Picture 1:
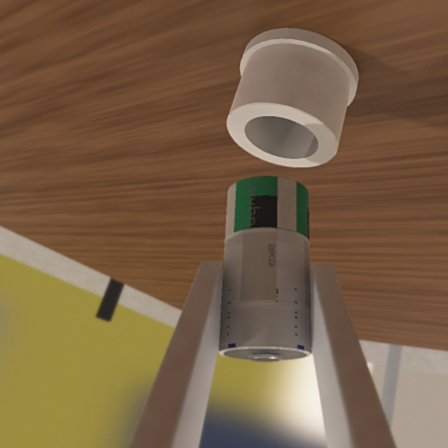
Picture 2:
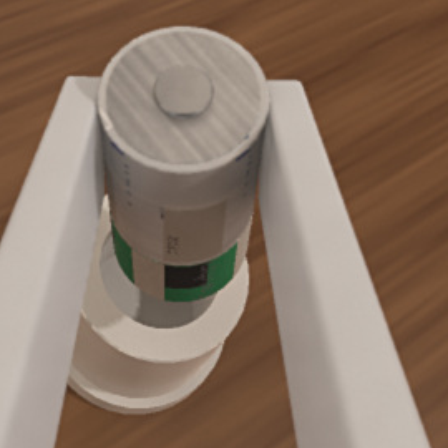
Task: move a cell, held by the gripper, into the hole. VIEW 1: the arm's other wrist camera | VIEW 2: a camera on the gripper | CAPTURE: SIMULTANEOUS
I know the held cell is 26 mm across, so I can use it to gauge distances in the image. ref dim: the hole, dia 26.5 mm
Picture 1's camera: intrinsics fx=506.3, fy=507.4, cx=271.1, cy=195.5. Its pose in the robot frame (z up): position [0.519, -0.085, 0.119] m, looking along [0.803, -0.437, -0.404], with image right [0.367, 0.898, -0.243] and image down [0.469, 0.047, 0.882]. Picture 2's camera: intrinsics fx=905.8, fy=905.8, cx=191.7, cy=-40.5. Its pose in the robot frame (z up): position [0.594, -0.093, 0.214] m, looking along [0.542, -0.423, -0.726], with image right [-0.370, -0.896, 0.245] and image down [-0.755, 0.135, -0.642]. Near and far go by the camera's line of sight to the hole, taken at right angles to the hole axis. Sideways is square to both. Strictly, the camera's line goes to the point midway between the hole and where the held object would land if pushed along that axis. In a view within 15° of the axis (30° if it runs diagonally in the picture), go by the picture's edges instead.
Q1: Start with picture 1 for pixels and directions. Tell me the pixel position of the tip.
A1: (268, 193)
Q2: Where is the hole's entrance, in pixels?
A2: (281, 138)
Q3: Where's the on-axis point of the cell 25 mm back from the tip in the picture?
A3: (266, 268)
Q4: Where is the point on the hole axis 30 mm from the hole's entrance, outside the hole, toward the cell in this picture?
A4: (259, 216)
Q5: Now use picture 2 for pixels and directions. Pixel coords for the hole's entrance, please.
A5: (160, 265)
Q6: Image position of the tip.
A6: (180, 235)
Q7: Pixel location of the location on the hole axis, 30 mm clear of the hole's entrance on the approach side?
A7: (195, 202)
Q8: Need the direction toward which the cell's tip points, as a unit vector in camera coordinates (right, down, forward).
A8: [-0.02, 0.66, 0.75]
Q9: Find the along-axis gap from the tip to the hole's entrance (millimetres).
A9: 22.9
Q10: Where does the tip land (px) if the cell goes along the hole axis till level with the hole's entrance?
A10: (155, 281)
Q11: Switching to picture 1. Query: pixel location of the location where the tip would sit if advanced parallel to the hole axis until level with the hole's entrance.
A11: (284, 134)
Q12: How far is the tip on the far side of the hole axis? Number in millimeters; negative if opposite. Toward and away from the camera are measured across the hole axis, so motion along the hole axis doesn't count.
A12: -3.6
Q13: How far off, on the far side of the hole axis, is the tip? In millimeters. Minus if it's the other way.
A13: -3.6
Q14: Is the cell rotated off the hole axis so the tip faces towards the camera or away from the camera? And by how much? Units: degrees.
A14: 2° away
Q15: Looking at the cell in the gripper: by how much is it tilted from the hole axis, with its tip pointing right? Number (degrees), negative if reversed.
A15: -13
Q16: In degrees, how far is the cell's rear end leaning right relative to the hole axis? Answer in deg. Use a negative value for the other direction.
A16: +13
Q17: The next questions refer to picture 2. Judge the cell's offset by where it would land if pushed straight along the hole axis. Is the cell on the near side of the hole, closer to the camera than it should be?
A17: Yes
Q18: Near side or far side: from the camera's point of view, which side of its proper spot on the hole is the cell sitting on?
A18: Near side
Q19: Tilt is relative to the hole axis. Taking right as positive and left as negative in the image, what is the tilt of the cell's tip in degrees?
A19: 12°
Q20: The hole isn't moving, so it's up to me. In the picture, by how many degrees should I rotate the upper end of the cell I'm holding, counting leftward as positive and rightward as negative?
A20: -12°
